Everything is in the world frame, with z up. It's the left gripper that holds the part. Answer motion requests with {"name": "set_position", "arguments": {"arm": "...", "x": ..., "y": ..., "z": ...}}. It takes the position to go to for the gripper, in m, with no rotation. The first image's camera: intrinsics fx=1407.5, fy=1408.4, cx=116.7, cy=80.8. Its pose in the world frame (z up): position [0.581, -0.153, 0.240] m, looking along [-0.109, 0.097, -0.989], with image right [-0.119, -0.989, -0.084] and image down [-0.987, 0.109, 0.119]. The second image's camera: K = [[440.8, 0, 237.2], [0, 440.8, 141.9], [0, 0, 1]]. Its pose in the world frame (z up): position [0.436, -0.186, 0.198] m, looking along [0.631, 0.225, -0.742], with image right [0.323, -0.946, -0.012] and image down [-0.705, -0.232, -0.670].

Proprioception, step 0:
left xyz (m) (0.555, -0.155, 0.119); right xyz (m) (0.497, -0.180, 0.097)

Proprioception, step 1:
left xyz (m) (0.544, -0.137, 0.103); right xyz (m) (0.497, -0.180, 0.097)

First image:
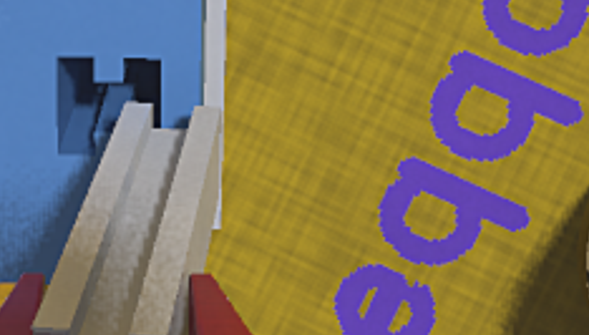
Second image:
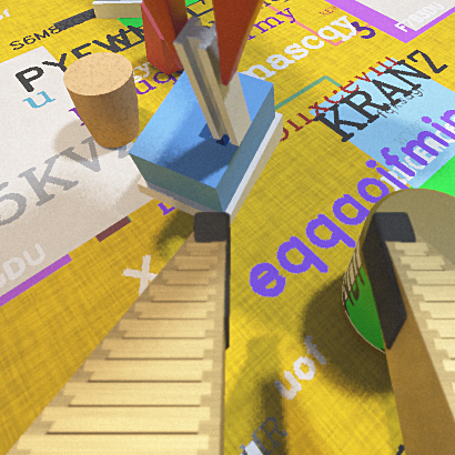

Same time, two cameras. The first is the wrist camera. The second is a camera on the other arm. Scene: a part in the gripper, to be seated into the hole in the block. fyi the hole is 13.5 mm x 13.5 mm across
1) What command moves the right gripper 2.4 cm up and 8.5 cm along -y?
{"name": "set_position", "arguments": {"arm": "right", "x": 0.497, "y": -0.265, "z": 0.121}}
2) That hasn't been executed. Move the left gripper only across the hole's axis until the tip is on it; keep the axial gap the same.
{"name": "set_position", "arguments": {"arm": "left", "x": 0.548, "y": -0.129, "z": 0.104}}
